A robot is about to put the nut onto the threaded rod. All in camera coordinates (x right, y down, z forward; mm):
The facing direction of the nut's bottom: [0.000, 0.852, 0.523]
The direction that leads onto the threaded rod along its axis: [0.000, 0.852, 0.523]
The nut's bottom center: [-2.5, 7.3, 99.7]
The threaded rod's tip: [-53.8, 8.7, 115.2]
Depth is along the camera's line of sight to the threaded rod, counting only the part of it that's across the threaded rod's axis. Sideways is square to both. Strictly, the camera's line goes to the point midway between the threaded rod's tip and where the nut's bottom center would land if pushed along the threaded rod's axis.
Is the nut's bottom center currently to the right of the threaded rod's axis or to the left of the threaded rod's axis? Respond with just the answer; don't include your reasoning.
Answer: right
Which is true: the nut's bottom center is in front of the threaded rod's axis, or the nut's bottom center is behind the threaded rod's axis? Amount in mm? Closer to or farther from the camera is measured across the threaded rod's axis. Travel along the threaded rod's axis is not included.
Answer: 28 mm in front
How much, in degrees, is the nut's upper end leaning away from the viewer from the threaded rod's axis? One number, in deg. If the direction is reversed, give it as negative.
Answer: 0.0
